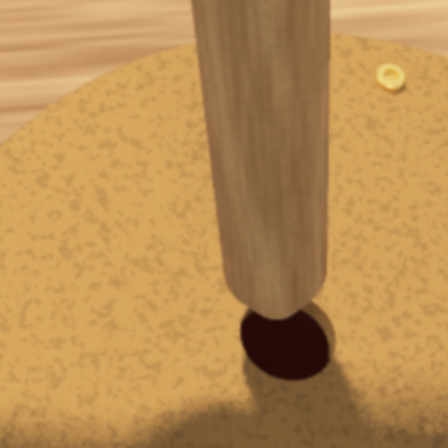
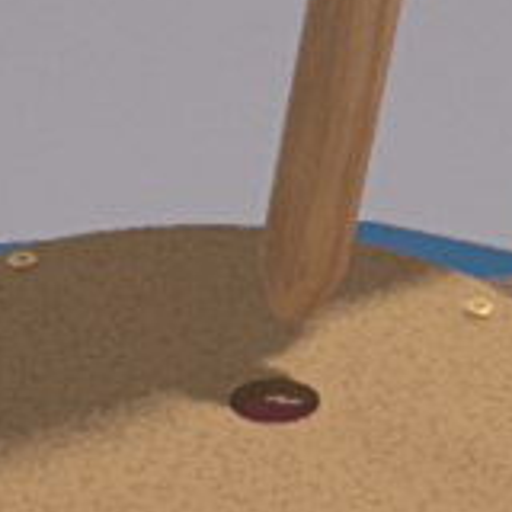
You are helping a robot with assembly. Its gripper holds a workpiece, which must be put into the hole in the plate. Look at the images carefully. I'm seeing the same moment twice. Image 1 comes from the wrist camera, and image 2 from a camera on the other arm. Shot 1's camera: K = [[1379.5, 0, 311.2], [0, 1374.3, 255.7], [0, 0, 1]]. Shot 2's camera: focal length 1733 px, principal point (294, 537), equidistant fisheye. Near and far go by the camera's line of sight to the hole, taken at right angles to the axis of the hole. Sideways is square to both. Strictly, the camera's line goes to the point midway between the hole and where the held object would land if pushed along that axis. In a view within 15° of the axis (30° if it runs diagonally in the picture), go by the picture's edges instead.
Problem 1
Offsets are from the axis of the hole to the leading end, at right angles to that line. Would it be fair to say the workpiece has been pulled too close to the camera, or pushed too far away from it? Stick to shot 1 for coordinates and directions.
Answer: pulled
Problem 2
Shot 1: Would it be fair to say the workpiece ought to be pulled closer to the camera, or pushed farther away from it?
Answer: pushed
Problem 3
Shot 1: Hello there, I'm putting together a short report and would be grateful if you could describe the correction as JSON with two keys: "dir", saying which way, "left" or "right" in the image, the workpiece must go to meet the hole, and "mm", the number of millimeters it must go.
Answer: {"dir": "right", "mm": 3.4}
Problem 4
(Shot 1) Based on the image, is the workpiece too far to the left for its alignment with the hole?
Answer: Yes
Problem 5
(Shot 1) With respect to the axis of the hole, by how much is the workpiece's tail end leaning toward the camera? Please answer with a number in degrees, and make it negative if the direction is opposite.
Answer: 5
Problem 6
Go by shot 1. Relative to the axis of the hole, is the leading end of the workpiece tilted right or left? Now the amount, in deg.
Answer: Right, 12°
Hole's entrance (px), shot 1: (288, 335)
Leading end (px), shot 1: (276, 297)
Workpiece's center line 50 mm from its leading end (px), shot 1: (263, 36)
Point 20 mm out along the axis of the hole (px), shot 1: (324, 261)
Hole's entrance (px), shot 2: (274, 400)
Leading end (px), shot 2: (292, 313)
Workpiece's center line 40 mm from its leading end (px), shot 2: (348, 32)
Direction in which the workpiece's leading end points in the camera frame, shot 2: [-0.18, 0.88, 0.45]
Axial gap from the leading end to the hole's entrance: 12.1 mm
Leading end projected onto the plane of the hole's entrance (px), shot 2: (293, 388)
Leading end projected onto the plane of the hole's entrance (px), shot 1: (257, 340)
